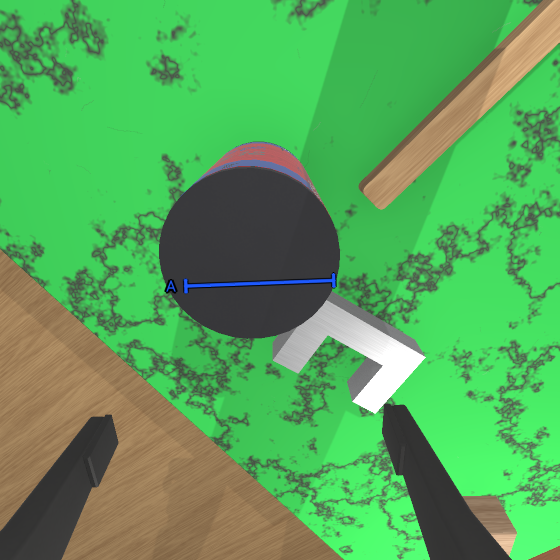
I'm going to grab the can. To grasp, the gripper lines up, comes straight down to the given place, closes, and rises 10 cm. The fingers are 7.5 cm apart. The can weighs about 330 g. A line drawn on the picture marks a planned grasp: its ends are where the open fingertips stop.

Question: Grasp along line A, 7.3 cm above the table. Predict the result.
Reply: It slips out of the fingers as they lift.
